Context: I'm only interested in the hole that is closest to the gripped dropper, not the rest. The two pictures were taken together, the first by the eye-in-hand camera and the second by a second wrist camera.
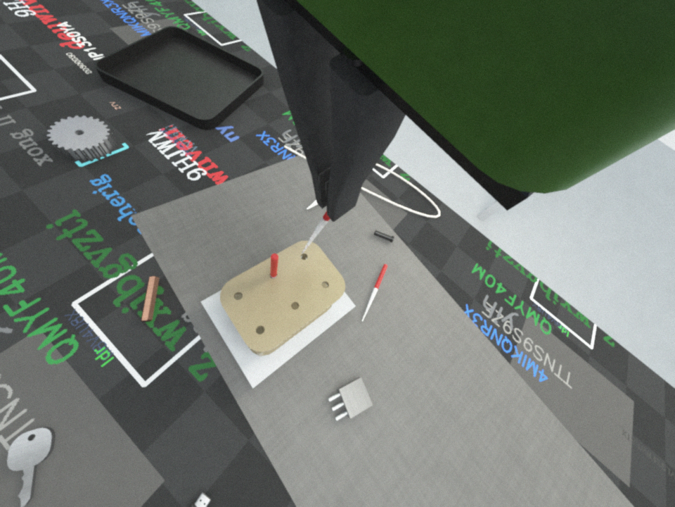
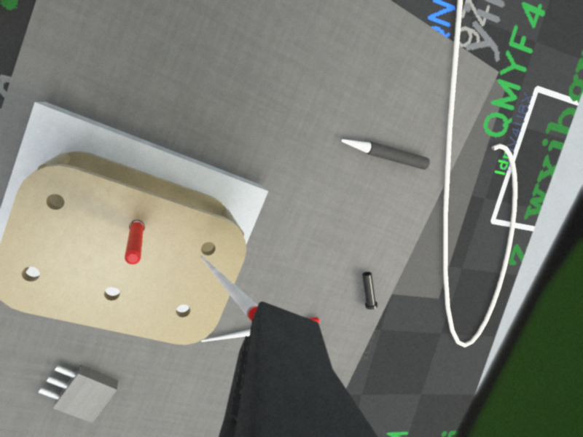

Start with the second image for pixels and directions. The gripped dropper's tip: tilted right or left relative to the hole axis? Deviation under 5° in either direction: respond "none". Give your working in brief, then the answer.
Tip at (201, 256)
30 mm back along its center line: (236, 293)
If it were straight, that would be at (210, 288)
The difference has a component of 22.8 px right
At about 3.0 px/mm, that's 22.8 / 3.0 = 7.6 mm
Its rear end leans asin(7.6 / 30) = 15° that way, so its tip points left
Answer: Left

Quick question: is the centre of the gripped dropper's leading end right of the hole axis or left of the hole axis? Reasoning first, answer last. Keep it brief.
Tip at (201, 256), hole at (208, 248)
Gap along the axis ≈ 12.5 mm
Pushed straight in, it lands at (198, 246)
Its miss has a component of 8.8 px left
Scale that way ≈ 2.39 px/mm
Offset = 8.8 / 2.39 = 3.7 mm
Answer: Left

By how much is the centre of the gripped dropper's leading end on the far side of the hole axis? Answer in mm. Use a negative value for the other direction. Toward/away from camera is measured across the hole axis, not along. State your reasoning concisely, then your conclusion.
The second image: tip at (201, 256), hole at (208, 248)
The first image: tip at (302, 253), hole at (304, 256)
Let g be the gap along the axis, d the offset away from the second image's camera, and s the offset to the right in the second image
s ≈ -3.7 mm
In the second image it looks 2.1 mm out along the axis: 0.35 g + 0.94 d + 0.03 s = 2.1
In the first image it looks 2.2 mm out along the axis: 0.44 g - 0.02 d + 0.9 s = 2.2
Solving: g = 12.5 mm, d = -2.3 mm
Answer: -2.3

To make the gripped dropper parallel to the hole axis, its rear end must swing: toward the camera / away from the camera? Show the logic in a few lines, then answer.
Tip at (201, 256)
30 mm back along its center line: (236, 293)
If it were straight, that would be at (210, 288)
The difference has a component of 15.5 px away from the camera
At about 2.64 px/mm, that's 15.5 / 2.64 = 5.9 mm
Its rear end leans asin(5.9 / 30) = 11° that way, so its tip points toward the camera
Answer: Toward
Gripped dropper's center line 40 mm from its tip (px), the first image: (324, 221)
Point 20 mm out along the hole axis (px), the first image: (307, 246)
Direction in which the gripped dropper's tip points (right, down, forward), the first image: [-0.47, 0.56, 0.68]
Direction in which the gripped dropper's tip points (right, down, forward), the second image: [-0.56, -0.35, 0.75]
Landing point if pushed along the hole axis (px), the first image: (300, 259)
